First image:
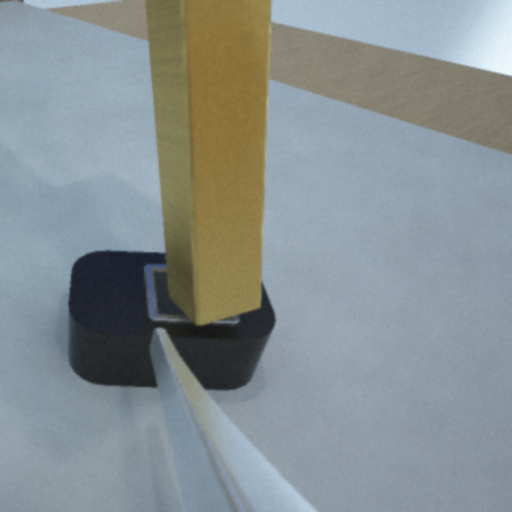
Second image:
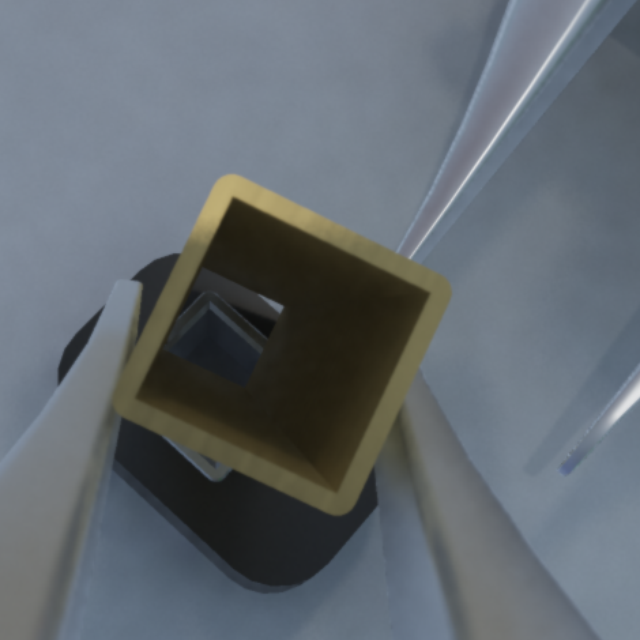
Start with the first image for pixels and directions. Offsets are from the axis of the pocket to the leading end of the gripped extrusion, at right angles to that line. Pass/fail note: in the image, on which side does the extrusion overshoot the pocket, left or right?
Right
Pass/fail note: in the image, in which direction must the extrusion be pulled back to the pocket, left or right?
Left
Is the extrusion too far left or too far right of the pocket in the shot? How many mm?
Right, 7.5 mm
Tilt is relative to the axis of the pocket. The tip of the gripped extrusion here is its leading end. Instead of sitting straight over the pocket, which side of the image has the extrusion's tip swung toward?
Right
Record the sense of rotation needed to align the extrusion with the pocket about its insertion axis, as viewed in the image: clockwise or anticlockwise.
clockwise
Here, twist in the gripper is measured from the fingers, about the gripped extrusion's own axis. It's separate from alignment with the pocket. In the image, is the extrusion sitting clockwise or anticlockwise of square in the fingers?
clockwise
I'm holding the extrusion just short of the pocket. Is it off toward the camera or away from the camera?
It's off toward the camera.
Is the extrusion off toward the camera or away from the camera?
toward the camera
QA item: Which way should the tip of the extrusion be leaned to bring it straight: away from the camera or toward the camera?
The tip should be leaned 8° away from the camera.
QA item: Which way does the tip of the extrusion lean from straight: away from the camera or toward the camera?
The tip leans 8° toward the camera.
